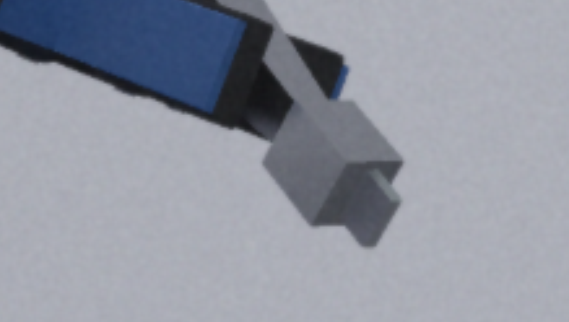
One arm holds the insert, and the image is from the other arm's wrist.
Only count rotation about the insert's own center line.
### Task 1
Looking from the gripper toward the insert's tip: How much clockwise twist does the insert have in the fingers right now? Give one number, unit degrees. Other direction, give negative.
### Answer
+16
